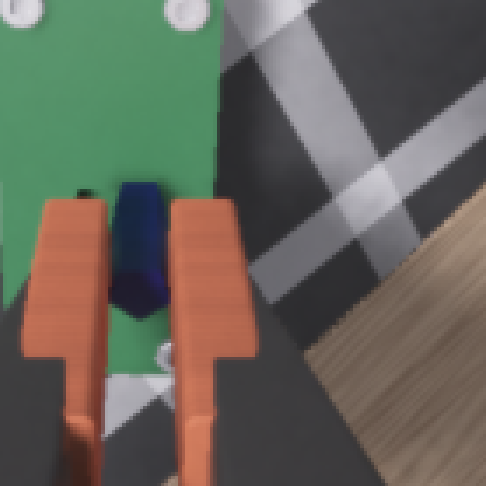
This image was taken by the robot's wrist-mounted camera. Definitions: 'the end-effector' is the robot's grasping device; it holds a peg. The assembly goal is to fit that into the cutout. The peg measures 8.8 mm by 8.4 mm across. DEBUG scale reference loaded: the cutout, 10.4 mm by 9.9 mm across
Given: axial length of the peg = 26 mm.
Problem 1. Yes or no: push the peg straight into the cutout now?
No. Shift the peg 7 mm left and 4 mm to the far side. Then push it straight in.
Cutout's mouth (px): [97, 212]
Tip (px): [139, 201]
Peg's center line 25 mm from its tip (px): [139, 289]
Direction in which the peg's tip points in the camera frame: [0.00, -0.39, 0.92]
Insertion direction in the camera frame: [0.03, -0.38, 0.92]
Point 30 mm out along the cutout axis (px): [82, 320]
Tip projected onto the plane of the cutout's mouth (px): [140, 194]
